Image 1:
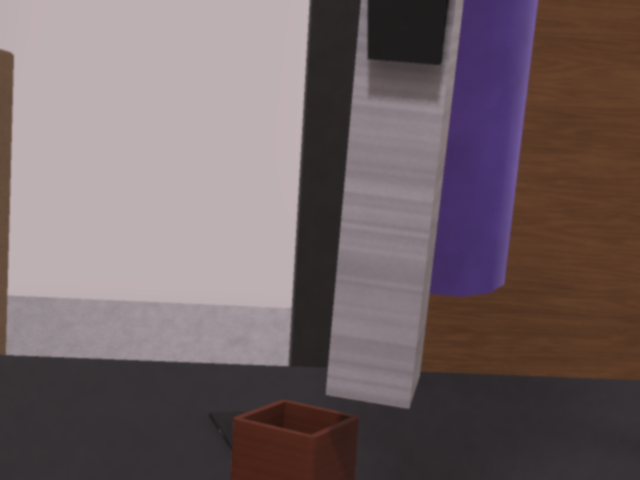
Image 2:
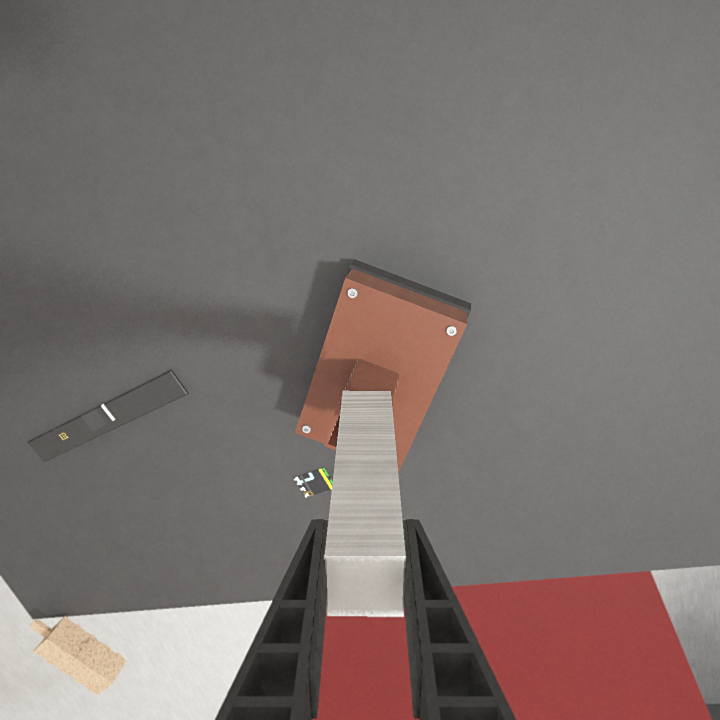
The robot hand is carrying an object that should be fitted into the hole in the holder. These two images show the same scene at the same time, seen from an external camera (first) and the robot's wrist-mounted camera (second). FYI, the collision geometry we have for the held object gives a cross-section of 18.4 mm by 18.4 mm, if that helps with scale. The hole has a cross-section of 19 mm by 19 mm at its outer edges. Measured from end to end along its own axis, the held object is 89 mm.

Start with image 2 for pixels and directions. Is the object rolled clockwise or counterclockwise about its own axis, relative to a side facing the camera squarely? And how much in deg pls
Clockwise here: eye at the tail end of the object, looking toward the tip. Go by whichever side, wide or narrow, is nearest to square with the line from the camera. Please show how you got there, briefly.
Across its tip, its midline runs from [343, 411] to [390, 411]
Square to the camera, that would run from [343, 411] to [390, 411]
So it's rolled about 0°
So: 0°

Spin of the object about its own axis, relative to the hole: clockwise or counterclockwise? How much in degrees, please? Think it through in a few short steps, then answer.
Across its tip, its midline runs from [343, 411] to [390, 411]
Matched to the hole, that would run from [344, 404] to [388, 418]
So it's rolled about 19° counterclockwise
So: 19° counterclockwise

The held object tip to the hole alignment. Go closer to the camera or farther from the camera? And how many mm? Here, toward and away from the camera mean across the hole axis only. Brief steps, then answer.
Image 2: tip at [366, 411], hole at [354, 434]
Image 1: tip at [373, 386], hole at [297, 417]
Let g be the gap along the axis, d the offset away from image 2's camera, and s the offset to the right in image 2
s ≈ 1.6 mm
In image 2 it looks -9.9 mm out along the axis: 0.57 g + 0.82 d - 0.01 s = -9.9
In image 1 it looks 7.8 mm out along the axis: 0.96 g + 0.13 d - 0.25 s = 7.8
Solving: g = 11.2 mm, d = -19.9 mm
So: 19.9 mm farther

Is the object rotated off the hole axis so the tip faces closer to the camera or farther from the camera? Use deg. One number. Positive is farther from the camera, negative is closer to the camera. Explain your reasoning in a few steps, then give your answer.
If it were straight, the object would be seen about 32° from end-on
It's seen about 27° from end-on
Its tail end leans 32 - 27 = 5° closer to the camera, so its tip points farther from the camera
So: 5

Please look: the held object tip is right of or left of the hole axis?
Right

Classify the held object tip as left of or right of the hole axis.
Right

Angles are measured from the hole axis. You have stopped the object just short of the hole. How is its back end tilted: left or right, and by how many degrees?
Right, 8°

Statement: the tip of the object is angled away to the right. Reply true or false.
false

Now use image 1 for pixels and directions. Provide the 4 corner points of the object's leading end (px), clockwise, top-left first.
[341, 365], [419, 377], [409, 410], [325, 396]

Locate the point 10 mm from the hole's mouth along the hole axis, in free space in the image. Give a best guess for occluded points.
[299, 376]

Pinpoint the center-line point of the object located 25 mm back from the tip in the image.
[384, 281]

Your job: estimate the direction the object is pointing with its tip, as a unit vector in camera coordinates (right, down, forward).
[-0.08, 0.96, 0.27]

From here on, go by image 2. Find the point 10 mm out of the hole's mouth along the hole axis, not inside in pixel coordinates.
[350, 448]

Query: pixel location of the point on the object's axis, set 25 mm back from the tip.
[366, 445]

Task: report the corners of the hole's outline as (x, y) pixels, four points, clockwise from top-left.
[340, 409], [383, 425], [368, 459], [327, 444]

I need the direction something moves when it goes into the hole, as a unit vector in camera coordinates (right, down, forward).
[0.17, -0.42, 0.89]

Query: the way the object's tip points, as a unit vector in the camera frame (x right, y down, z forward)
[0.01, -0.38, 0.92]

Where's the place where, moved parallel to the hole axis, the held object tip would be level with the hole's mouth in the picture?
[371, 397]

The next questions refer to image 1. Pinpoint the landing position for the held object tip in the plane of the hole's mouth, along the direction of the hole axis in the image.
[370, 435]
